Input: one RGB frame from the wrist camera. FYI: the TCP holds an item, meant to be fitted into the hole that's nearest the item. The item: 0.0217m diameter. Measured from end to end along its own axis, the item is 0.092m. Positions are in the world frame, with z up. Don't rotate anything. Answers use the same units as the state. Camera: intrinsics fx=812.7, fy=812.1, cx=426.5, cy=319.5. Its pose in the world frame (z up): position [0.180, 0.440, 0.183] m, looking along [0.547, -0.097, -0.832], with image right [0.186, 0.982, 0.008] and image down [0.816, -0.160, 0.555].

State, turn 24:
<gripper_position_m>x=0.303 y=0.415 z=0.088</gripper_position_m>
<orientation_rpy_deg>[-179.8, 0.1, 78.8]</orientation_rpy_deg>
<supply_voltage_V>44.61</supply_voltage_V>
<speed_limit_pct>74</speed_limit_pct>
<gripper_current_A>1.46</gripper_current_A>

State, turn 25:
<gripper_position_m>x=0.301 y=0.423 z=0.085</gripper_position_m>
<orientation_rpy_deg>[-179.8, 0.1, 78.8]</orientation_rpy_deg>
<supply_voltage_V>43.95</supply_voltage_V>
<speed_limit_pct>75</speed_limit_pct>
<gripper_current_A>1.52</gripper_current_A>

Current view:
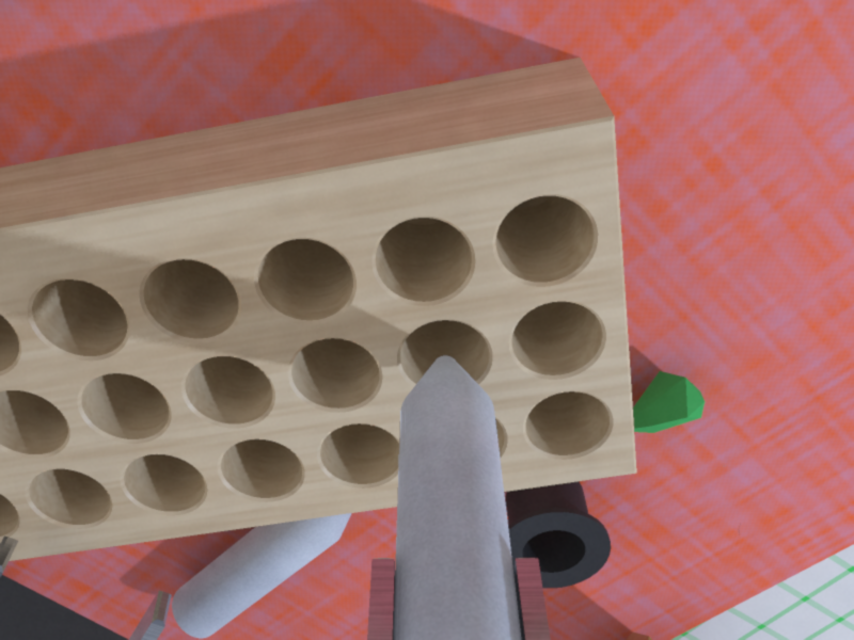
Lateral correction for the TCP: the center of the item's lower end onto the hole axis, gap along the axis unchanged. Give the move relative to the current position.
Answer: x=0.000 y=0.000 z=0.000

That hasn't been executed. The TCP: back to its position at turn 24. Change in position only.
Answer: x=0.002 y=-0.008 z=0.003
